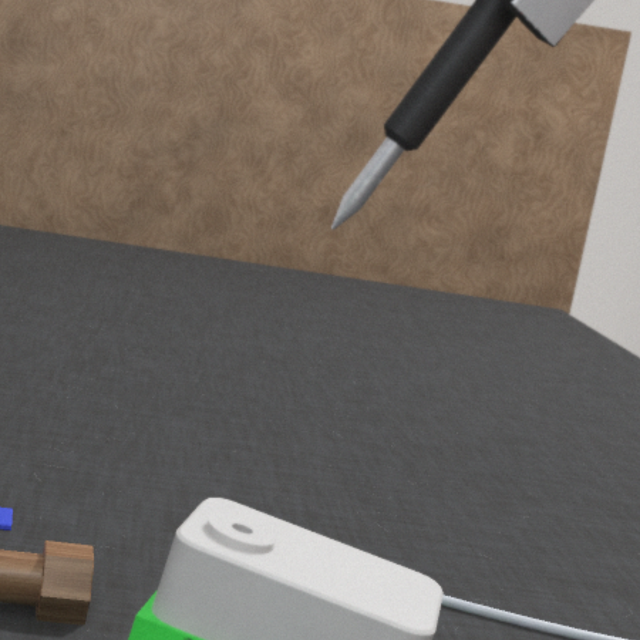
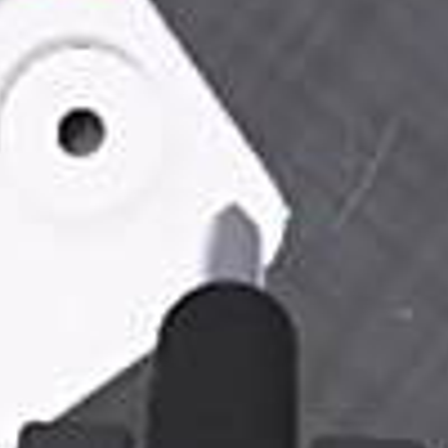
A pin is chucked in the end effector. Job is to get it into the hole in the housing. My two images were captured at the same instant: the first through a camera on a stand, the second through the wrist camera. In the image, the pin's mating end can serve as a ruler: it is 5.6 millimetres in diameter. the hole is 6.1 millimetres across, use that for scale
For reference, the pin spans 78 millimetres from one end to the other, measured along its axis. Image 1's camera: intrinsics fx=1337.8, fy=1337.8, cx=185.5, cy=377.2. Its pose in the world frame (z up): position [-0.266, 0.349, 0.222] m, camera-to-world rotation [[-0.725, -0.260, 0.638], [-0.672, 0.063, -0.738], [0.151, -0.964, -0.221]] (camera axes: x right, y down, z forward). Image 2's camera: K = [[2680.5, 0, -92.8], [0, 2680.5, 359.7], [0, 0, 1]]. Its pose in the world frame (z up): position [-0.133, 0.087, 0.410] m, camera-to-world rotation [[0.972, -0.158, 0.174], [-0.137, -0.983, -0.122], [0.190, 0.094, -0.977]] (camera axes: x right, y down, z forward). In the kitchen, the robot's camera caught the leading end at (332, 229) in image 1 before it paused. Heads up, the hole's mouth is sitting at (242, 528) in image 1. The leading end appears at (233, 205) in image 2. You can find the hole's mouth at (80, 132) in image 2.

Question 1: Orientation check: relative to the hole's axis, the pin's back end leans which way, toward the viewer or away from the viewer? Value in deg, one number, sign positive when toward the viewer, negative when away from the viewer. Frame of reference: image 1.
-3
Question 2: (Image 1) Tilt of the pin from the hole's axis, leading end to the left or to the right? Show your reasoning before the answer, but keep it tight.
Leading end at (332, 229)
50 mm back along its center line: (452, 66)
If it were straight, that would be at (396, 37)
The difference has a component of 63.2 px to the right
At about 4.04 px/mm, that's 63.2 / 4.04 = 15.6 mm
Its back end leans asin(15.6 / 50) = 18° that way, so its leading end points to the left
Answer: Left
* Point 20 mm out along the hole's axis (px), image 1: (264, 462)
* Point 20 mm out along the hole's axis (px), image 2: (105, 150)
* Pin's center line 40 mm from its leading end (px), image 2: (222, 409)
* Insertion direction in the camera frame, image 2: [-0.07, -0.18, 0.98]
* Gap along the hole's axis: 85.2 mm
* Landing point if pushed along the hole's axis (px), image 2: (94, 113)
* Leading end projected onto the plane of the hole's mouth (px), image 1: (232, 526)
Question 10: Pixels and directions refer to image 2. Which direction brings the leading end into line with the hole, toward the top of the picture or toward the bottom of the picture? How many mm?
Down, 2.2 mm
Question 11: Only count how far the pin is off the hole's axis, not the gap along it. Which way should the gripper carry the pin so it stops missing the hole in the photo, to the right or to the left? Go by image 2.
It should carry it to the left.
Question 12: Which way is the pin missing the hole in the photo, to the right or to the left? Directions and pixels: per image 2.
It's missing it to the right.
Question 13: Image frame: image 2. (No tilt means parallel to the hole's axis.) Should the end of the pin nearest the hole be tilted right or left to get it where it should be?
left
